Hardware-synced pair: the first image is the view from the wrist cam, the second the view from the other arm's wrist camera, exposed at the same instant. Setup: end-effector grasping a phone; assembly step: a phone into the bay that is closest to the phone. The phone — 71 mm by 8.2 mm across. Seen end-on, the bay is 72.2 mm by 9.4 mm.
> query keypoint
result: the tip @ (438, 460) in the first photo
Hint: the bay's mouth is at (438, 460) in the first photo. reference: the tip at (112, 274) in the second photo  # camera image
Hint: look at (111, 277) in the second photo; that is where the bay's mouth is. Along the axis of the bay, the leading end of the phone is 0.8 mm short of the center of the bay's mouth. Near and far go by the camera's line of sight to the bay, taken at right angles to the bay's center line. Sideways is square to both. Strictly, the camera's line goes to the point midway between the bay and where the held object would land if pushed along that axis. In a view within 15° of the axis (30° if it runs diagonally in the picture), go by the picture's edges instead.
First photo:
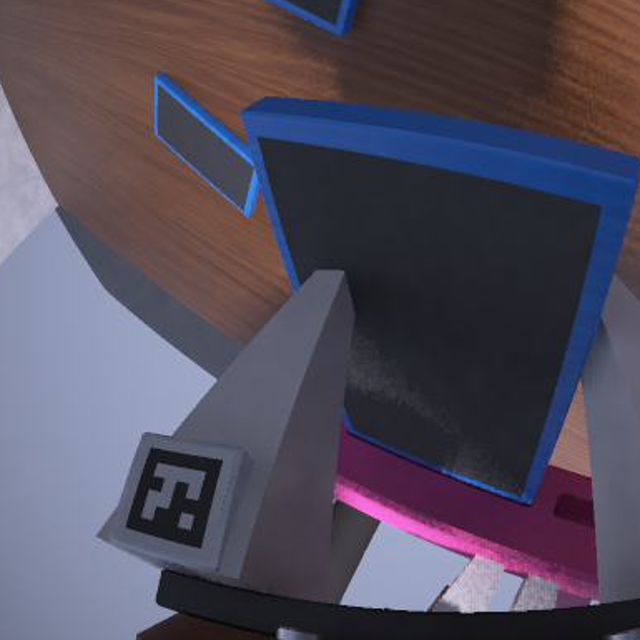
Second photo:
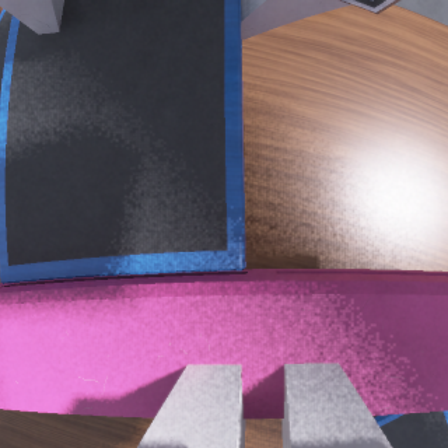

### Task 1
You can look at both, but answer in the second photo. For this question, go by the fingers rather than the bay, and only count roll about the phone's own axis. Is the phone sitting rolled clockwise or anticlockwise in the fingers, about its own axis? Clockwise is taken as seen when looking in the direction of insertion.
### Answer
clockwise
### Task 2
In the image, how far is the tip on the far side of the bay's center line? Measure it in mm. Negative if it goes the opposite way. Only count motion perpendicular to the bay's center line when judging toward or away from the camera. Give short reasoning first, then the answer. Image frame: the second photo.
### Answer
The second photo: tip at (112, 274), bay at (111, 277)
The first photo: tip at (438, 460), bay at (438, 460)
Let g be the gap along the axis, d the offset away from the second photo's camera, and s the offset to the right in the second photo
s ≈ 0.2 mm
In the second photo it looks 0.8 mm out along the axis: 1.0 g + 0.08 d = 0.8
In the first photo it looks 0.2 mm out along the axis: 0.41 g + 0.9 d - 0.13 s = 0.2
Solving: g = 0.8 mm, d = -0.1 mm
So: -0.1
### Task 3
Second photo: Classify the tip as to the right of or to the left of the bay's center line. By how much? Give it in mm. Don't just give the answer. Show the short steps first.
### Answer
Tip at (112, 274), bay at (111, 277)
Gap along the axis ≈ 0.8 mm
Pushed straight in, it lands at (112, 277)
Its miss has a component of 0.6 px to the right
Scale that way ≈ 3.69 px/mm
Offset = 0.6 / 3.69 = 0.2 mm
So: right, 0.2 mm
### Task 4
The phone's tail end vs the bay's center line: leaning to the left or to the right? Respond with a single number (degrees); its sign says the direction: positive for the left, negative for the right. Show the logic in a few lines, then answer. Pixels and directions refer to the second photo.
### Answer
Tip at (112, 274)
50 mm back along its center line: (110, 94)
If it were straight, that would be at (110, 94)
The difference has a component of 0.1 px to the right
At about 3.65 px/mm, that's 0.1 / 3.65 = 0.0 mm
Its tail end leans asin(0.0 / 50) = 0° that way
So: 0
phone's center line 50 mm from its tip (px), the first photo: (430, 381)
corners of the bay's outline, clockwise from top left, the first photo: (357, 413), (540, 484), (531, 508), (344, 432)
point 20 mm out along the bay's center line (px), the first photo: (435, 435)
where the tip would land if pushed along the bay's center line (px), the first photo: (438, 461)
